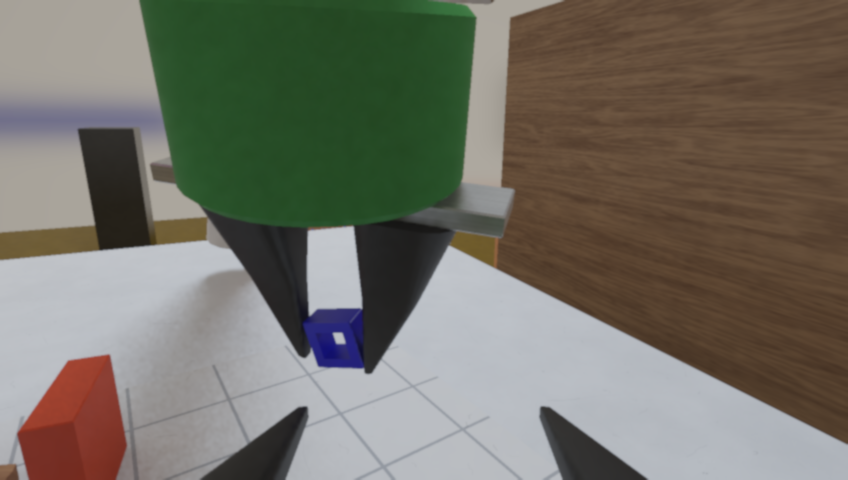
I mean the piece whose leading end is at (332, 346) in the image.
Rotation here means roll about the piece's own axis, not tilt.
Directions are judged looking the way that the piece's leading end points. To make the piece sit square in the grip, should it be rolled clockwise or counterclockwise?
Counterclockwise
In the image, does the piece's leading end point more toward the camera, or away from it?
Toward
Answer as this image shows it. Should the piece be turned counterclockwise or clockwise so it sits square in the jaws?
Clockwise
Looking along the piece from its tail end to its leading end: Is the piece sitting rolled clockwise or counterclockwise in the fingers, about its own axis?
Clockwise
